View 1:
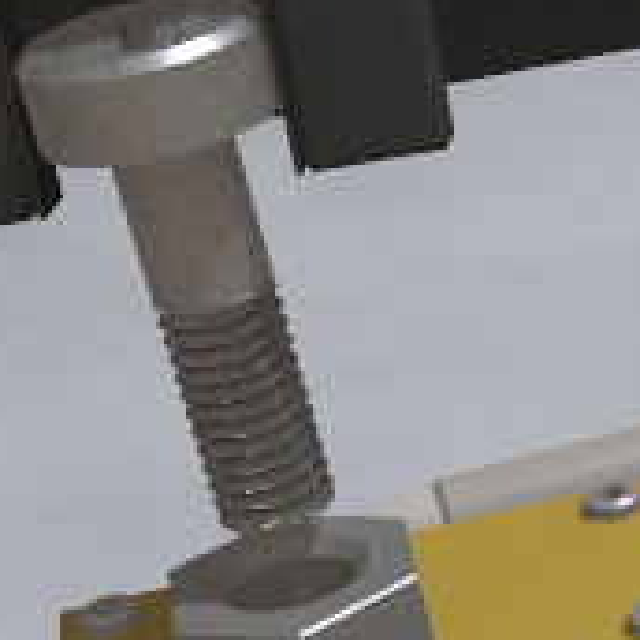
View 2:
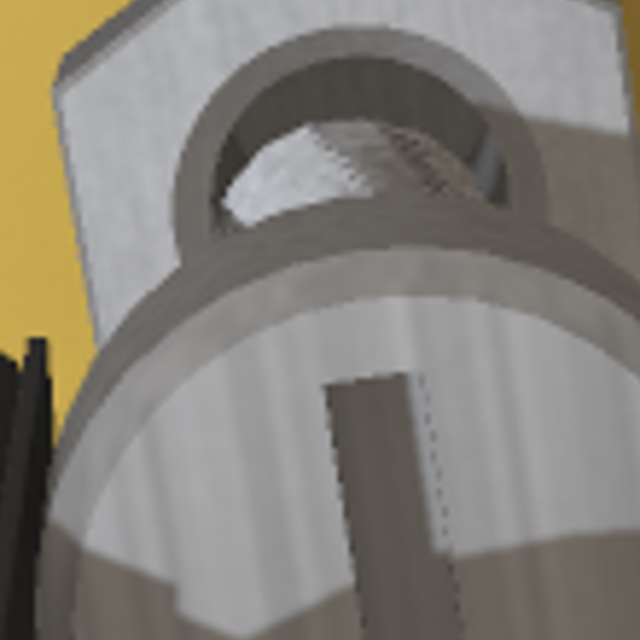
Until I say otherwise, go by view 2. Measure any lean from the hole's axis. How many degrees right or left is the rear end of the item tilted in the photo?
2° right.
